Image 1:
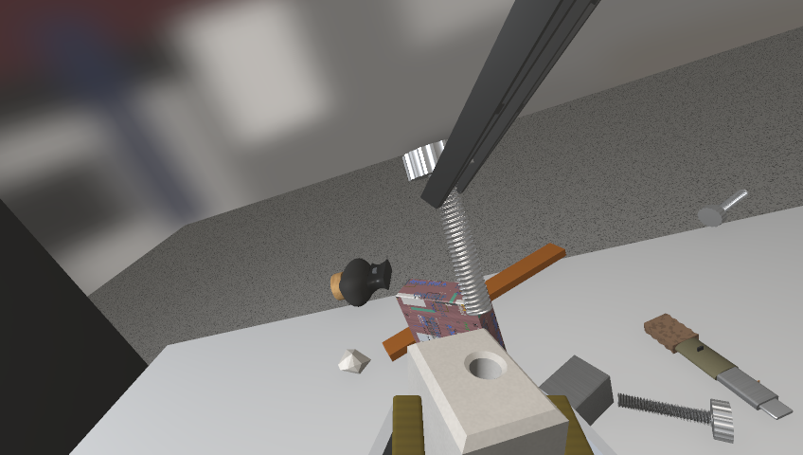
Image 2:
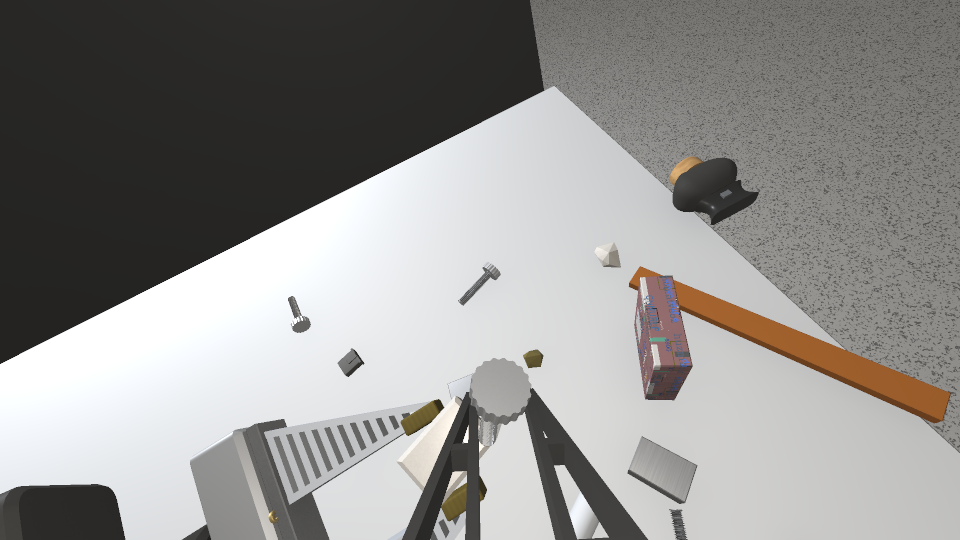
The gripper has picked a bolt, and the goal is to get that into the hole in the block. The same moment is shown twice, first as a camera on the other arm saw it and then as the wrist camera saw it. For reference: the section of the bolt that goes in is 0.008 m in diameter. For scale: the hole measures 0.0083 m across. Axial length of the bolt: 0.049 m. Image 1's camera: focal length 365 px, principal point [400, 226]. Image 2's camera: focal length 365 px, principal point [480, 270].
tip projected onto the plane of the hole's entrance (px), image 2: [487, 435]

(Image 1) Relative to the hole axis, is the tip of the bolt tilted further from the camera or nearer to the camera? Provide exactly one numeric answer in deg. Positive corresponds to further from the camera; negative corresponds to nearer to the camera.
-12.3

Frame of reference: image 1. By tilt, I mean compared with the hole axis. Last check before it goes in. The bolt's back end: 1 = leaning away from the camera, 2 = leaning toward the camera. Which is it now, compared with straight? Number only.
1
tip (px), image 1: [479, 310]
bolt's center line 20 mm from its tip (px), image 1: [461, 245]
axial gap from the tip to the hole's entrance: 6.5 mm
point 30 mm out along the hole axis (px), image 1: [490, 257]
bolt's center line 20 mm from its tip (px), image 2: [491, 419]

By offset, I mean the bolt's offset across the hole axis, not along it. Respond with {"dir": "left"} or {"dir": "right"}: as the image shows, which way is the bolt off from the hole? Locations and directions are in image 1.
{"dir": "left"}

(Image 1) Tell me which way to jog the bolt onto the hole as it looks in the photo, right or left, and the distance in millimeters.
Right, 2.1 millimeters
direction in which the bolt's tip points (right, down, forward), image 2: [-0.07, 0.66, 0.75]
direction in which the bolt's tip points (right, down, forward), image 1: [0.27, 0.96, 0.04]
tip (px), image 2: [487, 436]
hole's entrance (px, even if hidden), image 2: [455, 452]
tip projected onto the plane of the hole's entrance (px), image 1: [478, 330]

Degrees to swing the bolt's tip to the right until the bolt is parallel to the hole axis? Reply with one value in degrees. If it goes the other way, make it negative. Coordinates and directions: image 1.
-16.9

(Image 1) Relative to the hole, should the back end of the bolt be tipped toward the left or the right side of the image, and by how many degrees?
Toward the right side, 16.9 degrees
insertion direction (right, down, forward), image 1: [0.04, 0.95, 0.32]
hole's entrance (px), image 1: [485, 364]

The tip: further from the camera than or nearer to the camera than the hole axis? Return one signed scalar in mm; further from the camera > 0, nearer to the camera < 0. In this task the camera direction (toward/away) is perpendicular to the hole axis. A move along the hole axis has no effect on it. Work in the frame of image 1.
+15.0

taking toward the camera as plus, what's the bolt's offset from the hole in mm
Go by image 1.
-15.0 mm
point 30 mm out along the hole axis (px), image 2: [446, 460]
